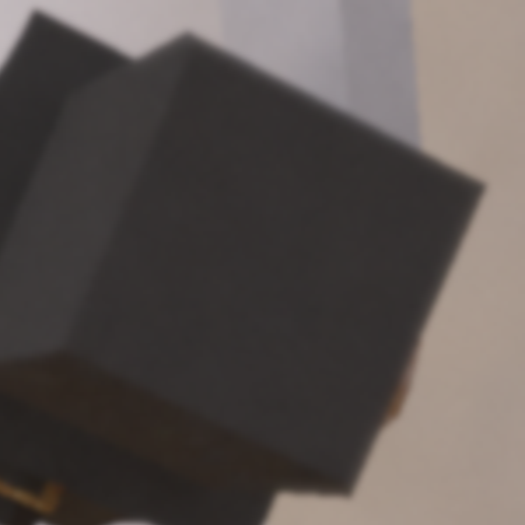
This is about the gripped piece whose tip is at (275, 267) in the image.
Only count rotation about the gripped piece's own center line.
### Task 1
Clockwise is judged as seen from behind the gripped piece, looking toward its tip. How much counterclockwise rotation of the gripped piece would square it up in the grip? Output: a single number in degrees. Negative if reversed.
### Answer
-25
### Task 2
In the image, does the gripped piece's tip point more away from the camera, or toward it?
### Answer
toward
